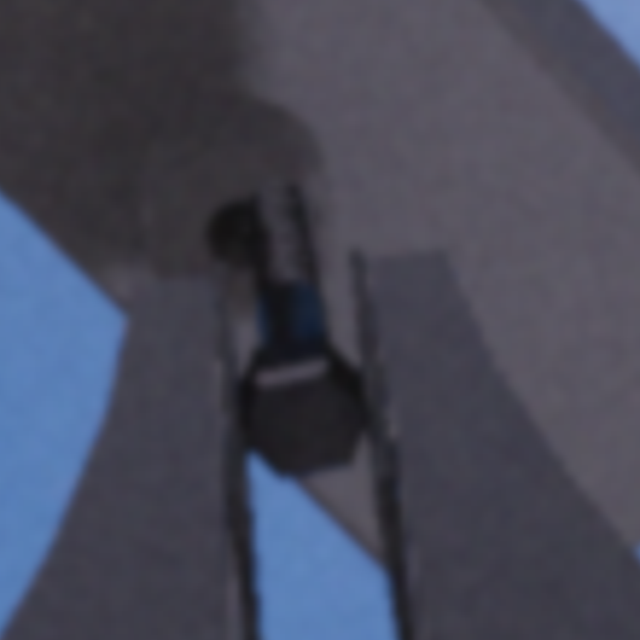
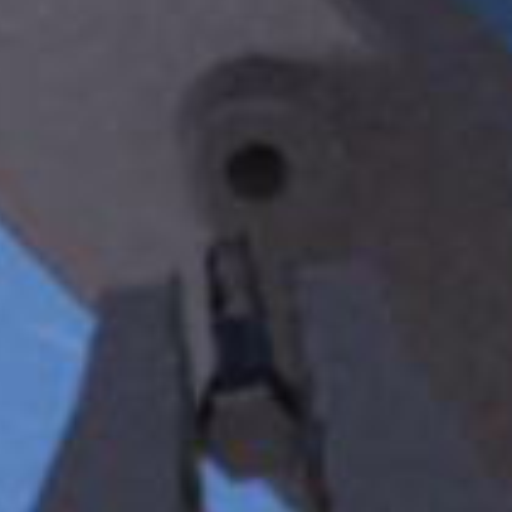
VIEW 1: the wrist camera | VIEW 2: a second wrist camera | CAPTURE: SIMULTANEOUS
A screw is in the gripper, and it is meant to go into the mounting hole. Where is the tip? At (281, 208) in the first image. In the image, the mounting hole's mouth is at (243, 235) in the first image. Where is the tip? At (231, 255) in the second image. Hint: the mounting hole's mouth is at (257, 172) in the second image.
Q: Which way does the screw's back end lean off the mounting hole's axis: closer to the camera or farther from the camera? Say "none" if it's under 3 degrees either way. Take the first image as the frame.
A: none
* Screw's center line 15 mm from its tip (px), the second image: (243, 358)
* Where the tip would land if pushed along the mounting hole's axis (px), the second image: (231, 222)
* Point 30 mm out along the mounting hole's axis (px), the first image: (288, 486)
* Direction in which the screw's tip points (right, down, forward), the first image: [-0.02, -0.37, 0.93]
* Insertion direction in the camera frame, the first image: [-0.06, -0.35, 0.94]
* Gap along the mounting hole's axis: 5.0 mm
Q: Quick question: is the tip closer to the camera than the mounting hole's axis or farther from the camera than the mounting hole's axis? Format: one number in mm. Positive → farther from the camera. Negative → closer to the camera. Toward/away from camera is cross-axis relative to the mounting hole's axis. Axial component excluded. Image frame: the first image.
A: -3.6
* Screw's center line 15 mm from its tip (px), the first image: (293, 330)
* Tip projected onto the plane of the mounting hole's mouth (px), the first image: (273, 173)
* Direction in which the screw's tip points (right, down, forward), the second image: [-0.02, -0.37, 0.93]
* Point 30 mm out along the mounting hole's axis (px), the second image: (264, 388)
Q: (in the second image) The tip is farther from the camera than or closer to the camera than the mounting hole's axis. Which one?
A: Farther
